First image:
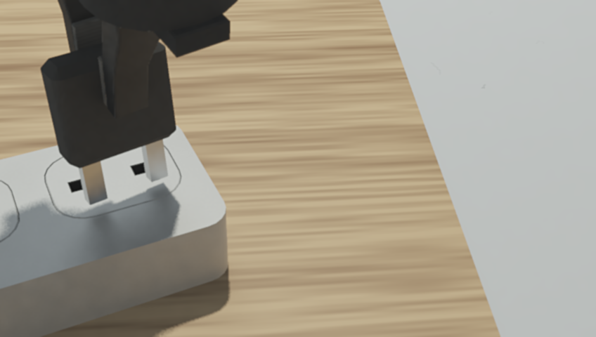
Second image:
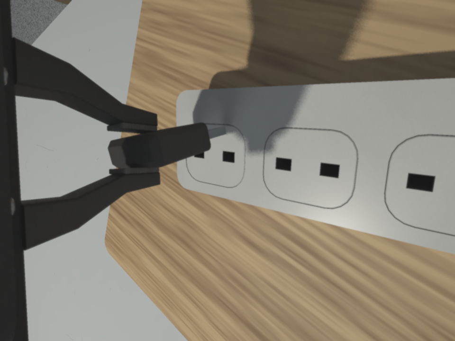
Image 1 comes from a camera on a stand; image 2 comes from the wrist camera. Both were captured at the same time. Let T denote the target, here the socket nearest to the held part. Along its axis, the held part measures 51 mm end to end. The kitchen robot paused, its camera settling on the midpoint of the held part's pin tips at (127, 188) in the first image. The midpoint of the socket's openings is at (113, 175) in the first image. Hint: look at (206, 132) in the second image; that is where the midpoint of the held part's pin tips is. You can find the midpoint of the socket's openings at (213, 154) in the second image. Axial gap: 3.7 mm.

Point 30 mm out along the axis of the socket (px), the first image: (101, 105)
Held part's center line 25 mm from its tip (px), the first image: (115, 123)
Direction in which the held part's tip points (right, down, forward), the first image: [0.04, 0.84, 0.54]
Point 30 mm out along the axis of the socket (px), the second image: (174, 160)
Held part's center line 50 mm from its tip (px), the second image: (130, 154)
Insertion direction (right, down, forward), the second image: [0.60, -0.14, 0.79]
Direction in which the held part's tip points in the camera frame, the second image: [0.59, -0.28, 0.75]
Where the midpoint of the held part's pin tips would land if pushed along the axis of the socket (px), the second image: (210, 132)
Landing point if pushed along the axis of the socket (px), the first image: (128, 196)
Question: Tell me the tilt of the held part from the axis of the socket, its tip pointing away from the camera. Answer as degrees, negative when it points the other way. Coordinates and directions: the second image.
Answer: -1
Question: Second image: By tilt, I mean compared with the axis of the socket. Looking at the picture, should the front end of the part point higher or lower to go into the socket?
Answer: lower
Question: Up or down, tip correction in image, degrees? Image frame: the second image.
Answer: Down 8°
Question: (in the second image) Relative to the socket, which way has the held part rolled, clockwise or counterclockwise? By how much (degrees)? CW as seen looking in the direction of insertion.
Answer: Counterclockwise, 9°
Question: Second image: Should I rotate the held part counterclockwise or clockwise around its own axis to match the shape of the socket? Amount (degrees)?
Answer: Clockwise, 9°
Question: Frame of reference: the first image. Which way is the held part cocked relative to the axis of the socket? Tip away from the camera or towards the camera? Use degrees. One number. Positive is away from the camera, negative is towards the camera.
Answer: -8
